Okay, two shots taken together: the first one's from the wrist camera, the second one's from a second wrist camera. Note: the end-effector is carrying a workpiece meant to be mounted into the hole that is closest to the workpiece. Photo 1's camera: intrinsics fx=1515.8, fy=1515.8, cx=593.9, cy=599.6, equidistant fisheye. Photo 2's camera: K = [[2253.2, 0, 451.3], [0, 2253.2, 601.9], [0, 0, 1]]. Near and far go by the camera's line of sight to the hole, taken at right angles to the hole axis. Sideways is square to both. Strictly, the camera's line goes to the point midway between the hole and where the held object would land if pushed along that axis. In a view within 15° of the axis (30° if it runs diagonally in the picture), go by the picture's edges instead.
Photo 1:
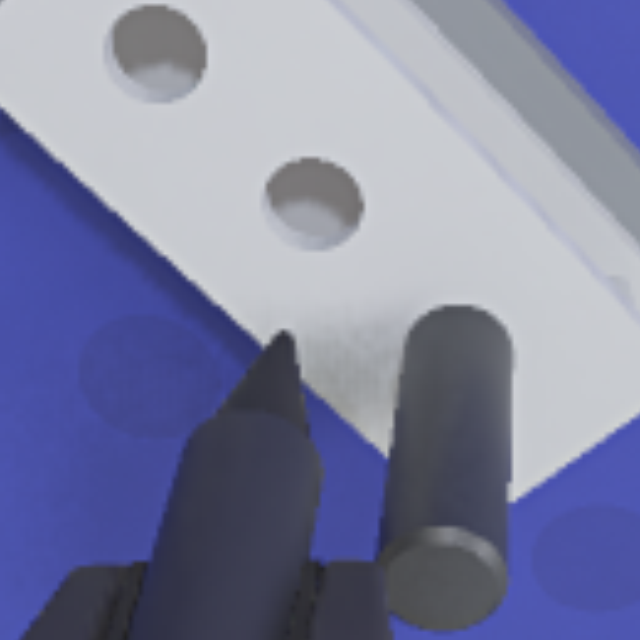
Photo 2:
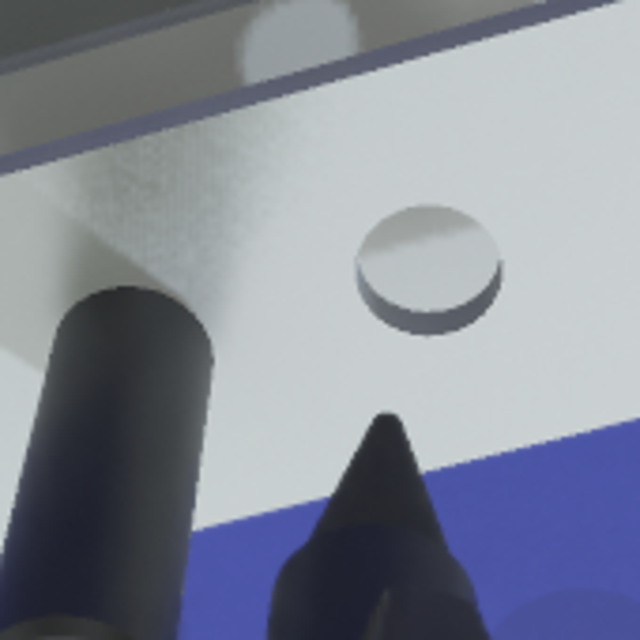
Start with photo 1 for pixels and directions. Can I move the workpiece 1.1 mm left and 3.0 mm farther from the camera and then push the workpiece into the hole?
No. That move goes the wrong way. Move the workpiece 1.1 mm left and 3.0 mm closer to the camera. Then push it straight in.
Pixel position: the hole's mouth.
(312, 205)
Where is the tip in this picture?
(284, 339)
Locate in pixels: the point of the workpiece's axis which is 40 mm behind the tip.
(213, 636)
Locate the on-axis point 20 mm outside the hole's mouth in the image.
(285, 295)
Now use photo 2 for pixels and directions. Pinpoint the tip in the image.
(387, 425)
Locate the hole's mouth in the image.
(429, 271)
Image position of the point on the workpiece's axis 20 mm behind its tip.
(374, 608)
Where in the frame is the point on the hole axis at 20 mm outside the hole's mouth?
(431, 418)
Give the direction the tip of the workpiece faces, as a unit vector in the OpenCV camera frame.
[0.01, -0.59, 0.81]
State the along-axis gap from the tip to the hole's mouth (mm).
22.8 mm
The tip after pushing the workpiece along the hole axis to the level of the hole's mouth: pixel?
(389, 256)
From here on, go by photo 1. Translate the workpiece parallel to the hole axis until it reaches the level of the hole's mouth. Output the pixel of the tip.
(314, 232)
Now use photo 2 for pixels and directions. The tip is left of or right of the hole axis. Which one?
left
